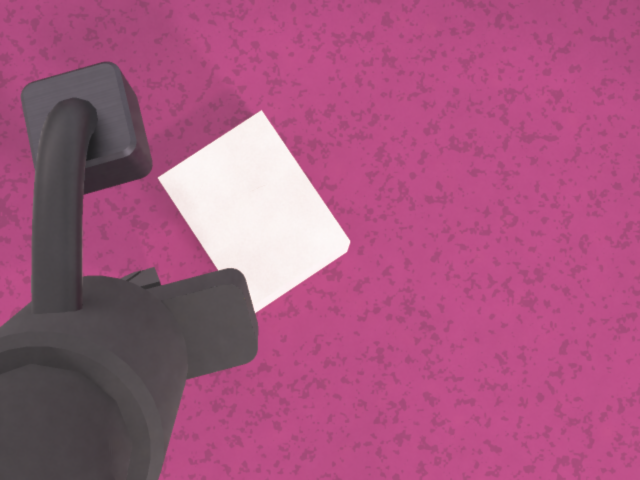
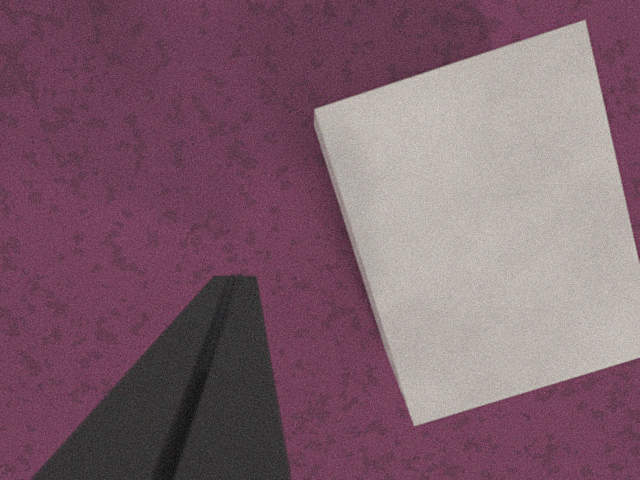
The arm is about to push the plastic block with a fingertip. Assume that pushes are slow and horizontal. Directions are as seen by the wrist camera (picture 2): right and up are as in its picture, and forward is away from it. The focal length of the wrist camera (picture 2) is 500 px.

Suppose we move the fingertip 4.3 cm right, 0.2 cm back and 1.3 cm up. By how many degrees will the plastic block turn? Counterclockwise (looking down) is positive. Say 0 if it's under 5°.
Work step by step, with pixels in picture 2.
The push goes from (237, 299) to (404, 248).
In picture 2, it goes mostly right.
The center of mass is at (461, 222). Projected to the push's height, it's at (472, 226).
The push's line passes through the center of mass.
Pushing right, through the center of mass, slides it with almost no turn.
Answer: 0

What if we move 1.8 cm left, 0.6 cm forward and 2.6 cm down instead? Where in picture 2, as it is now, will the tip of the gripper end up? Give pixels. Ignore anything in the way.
(175, 391)

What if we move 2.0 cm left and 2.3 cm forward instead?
(183, 290)

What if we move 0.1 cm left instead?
(234, 299)

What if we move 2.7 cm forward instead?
(252, 289)

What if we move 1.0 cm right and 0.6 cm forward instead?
(276, 297)

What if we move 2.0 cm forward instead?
(248, 291)
